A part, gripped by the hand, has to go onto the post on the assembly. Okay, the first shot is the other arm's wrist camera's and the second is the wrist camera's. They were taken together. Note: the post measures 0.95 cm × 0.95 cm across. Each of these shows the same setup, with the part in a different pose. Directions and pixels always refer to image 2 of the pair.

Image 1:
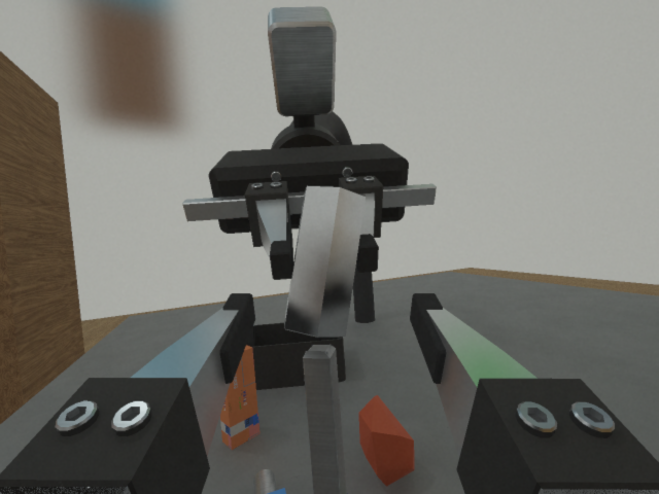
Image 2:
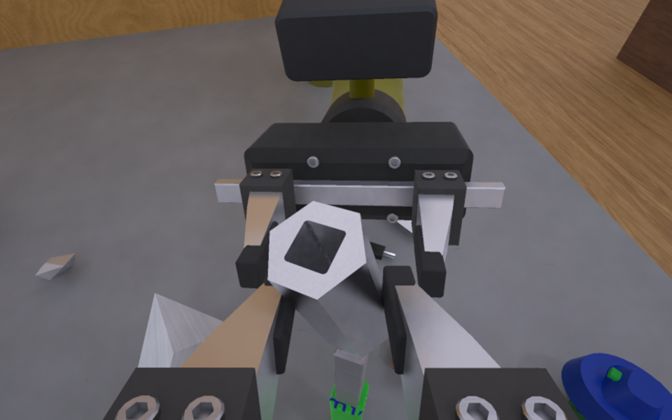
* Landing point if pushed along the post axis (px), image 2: (357, 329)

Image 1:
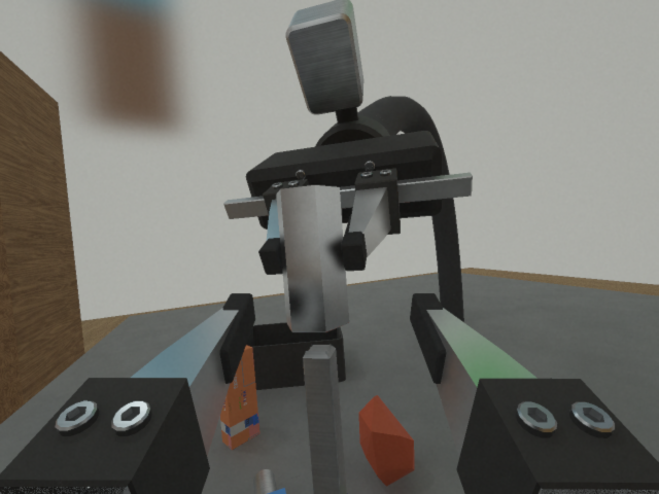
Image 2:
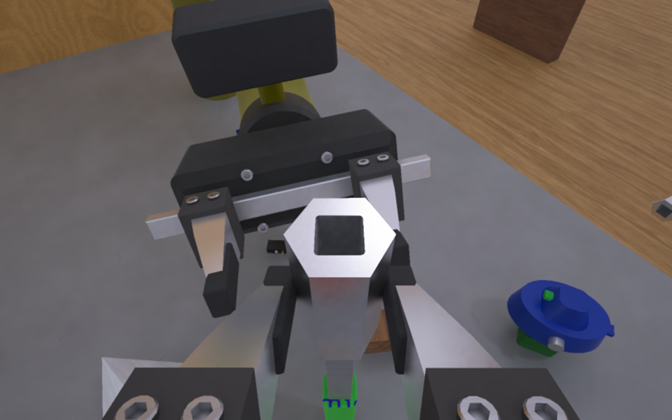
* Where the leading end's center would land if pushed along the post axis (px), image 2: (339, 337)

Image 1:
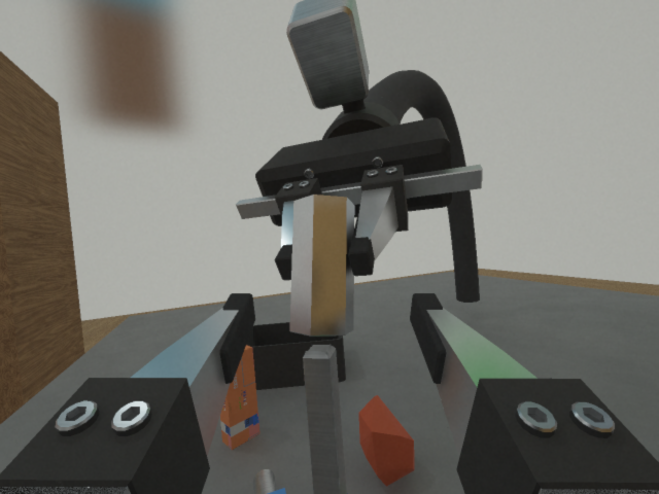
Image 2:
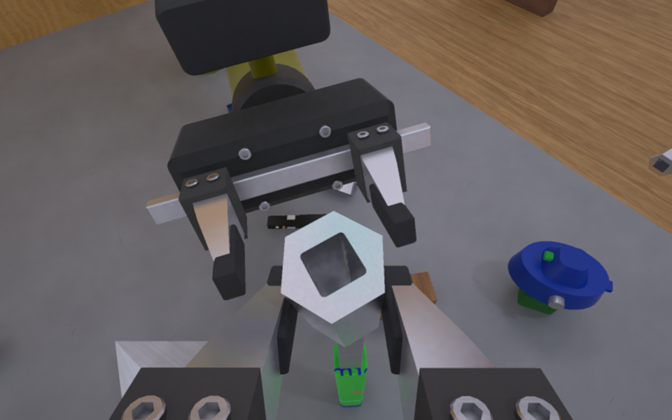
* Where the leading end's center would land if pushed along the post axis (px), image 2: (345, 314)

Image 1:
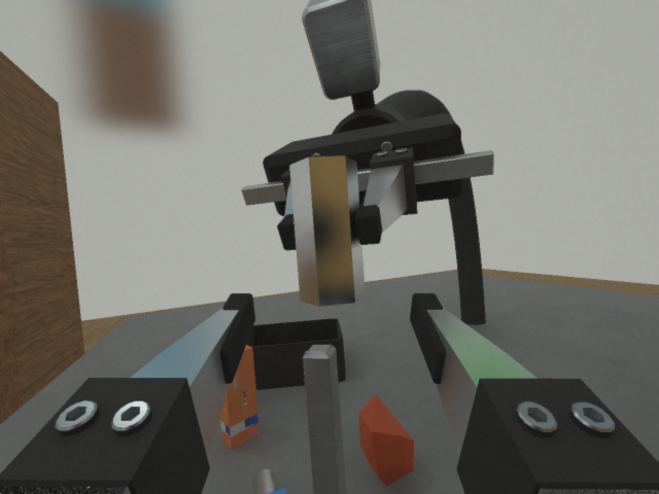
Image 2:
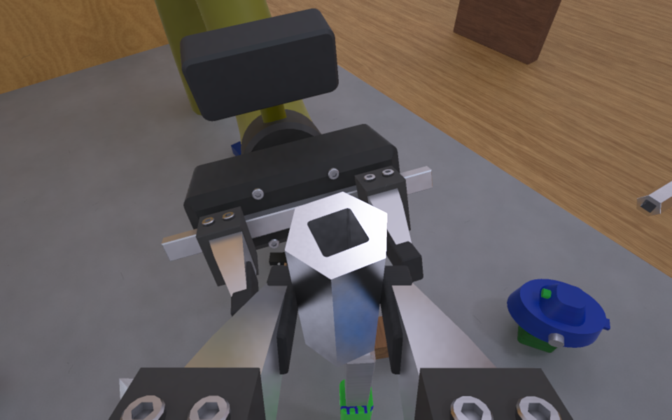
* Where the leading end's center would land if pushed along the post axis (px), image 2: (341, 350)

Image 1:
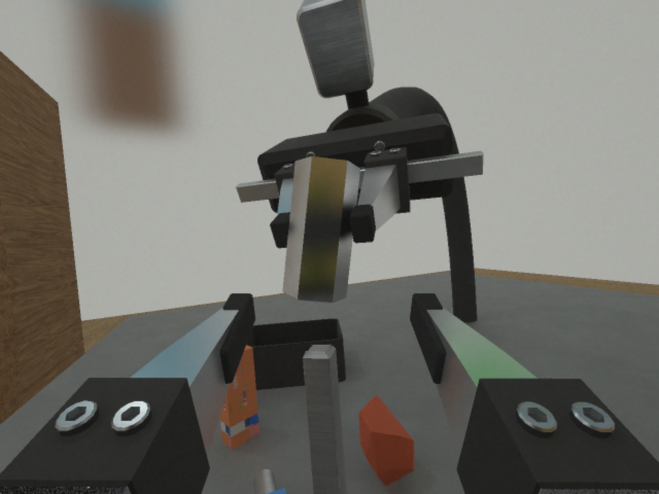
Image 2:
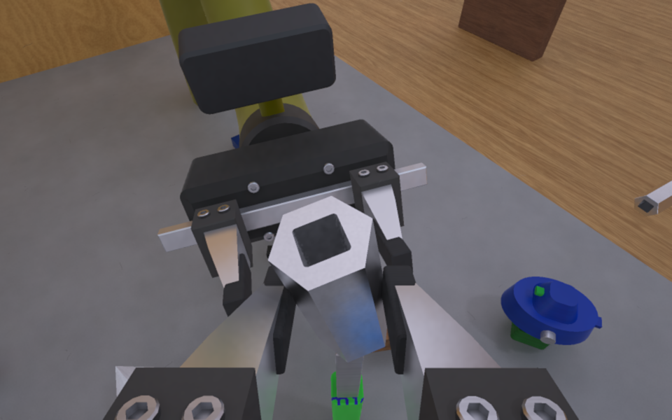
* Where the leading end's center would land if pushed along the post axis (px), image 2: (352, 345)
